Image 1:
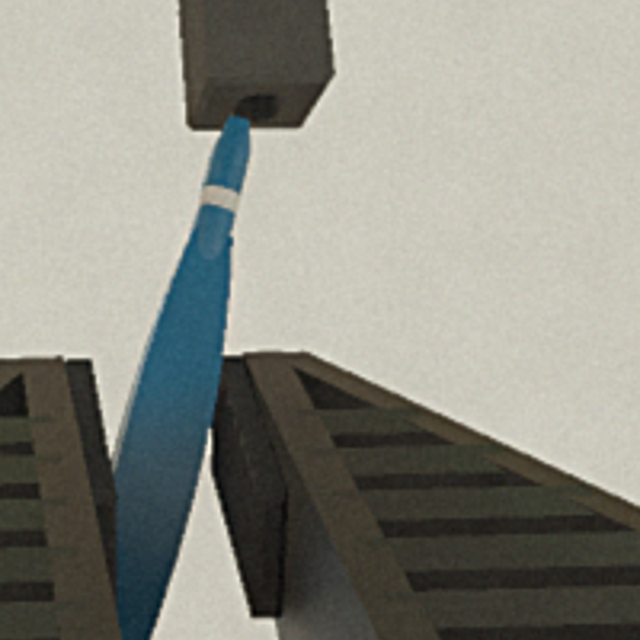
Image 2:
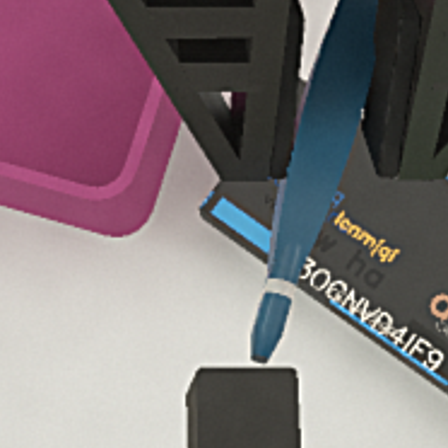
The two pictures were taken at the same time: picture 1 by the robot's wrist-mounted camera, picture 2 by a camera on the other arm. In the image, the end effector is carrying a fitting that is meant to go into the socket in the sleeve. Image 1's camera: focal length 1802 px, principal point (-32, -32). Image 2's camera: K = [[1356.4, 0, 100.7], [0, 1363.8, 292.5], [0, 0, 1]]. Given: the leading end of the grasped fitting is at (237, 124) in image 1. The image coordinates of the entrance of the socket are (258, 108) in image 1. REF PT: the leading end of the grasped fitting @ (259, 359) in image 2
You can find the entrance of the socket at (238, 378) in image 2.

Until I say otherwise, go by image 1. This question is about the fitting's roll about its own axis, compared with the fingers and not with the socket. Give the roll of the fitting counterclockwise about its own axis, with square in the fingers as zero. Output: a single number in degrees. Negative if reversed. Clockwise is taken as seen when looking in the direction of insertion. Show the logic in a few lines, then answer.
Across its leading end, its midline runs from (226, 121) to (247, 127)
Square in the fingers, that would run from (226, 121) to (247, 127)
So it's rolled about 0°
Final answer: 0

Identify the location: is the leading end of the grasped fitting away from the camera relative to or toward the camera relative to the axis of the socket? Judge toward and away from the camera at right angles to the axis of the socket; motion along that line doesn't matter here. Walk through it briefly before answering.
Image 1: leading end at (237, 124), socket at (258, 108)
Image 2: leading end at (259, 359), socket at (238, 378)
Let g be the gap along the axis, d the offset away from image 1's camera, and s the offset to the right in image 1
s ≈ -1.4 mm
In image 1 it looks 0.9 mm out along the axis: 0.96 g + 0.3 d = 0.9
In image 2 it looks 1.4 mm out along the axis: 0.98 g - 0.17 d + 0.05 s = 1.4
Solving: g = 1.3 mm, d = -1.2 mm
Final answer: Toward

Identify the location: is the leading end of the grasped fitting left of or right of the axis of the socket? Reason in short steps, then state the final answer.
Leading end at (237, 124), socket at (258, 108)
Gap along the axis ≈ 1.3 mm
Pushed straight in, it lands at (235, 104)
Its miss has a component of 22.9 px left
Scale that way ≈ 16.57 px/mm
Offset = 22.9 / 16.57 = 1.4 mm
Final answer: Left

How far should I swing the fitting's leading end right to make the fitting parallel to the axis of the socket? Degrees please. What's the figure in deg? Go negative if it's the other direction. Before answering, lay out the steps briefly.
Leading end at (237, 124)
20 mm back along its center line: (157, 450)
If it were straight, that would be at (266, 465)
The difference has a component of 106.6 px left
At about 17.84 px/mm, that's 106.6 / 17.84 = 6.0 mm
Its back end leans asin(6.0 / 20) = 17° that way, so its leading end points right
Final answer: -17

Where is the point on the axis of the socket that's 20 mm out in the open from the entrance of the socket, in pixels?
(289, 443)

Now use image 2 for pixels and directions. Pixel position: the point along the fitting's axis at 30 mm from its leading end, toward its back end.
(356, 14)

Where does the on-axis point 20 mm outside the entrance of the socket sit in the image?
(229, 132)

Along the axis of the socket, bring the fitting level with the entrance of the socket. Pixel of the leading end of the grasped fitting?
(260, 375)

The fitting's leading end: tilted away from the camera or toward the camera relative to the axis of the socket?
Toward

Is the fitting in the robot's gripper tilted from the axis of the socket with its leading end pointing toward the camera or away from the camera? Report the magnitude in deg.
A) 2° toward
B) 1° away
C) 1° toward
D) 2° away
A
